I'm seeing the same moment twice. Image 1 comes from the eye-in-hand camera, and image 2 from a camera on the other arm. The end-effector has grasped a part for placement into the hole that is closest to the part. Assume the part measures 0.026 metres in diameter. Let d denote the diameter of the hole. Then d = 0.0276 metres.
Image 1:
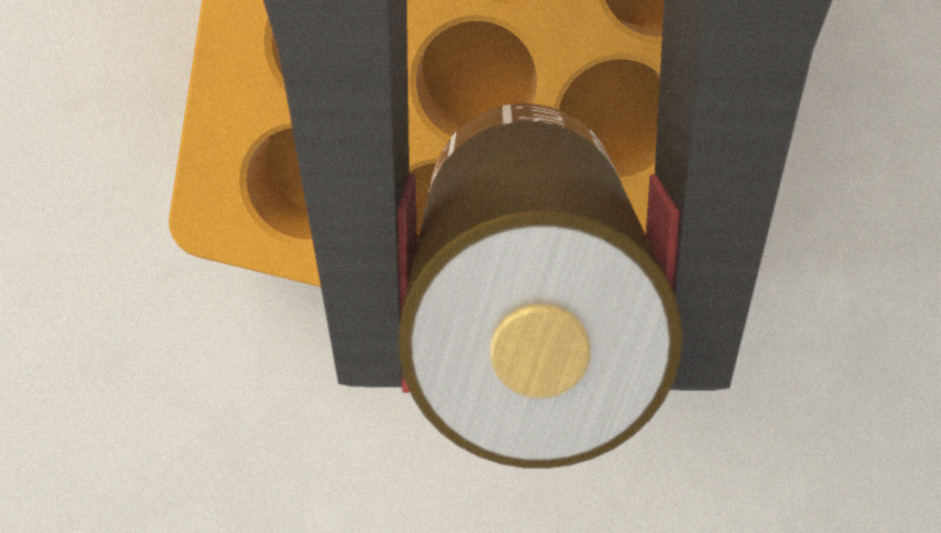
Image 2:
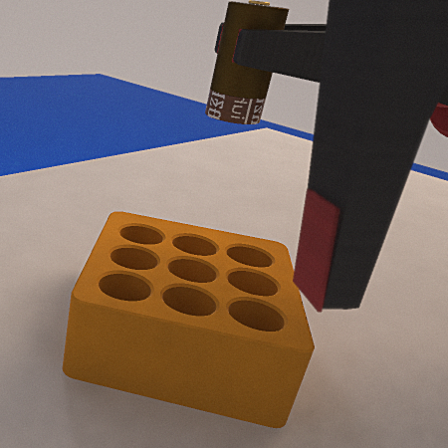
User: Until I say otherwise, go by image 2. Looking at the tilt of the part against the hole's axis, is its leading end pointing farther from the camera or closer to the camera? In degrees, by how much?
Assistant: 0°
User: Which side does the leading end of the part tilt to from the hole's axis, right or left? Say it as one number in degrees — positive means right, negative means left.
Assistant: 0
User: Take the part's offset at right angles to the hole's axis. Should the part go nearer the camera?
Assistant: No
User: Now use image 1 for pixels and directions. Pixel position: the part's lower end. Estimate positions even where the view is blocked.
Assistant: [523, 194]
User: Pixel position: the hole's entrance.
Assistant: [476, 83]
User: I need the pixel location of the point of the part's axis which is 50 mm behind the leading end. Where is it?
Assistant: [540, 348]
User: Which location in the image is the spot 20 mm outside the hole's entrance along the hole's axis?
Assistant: [474, 100]
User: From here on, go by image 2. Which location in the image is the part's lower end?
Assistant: [231, 117]
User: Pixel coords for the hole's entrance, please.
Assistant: [192, 268]
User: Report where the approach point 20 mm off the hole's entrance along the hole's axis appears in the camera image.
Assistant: [199, 237]
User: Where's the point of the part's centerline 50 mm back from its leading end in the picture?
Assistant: [258, 4]
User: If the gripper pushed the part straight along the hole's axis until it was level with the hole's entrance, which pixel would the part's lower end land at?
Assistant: [194, 275]
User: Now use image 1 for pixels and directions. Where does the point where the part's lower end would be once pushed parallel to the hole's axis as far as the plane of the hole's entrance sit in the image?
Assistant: [511, 86]
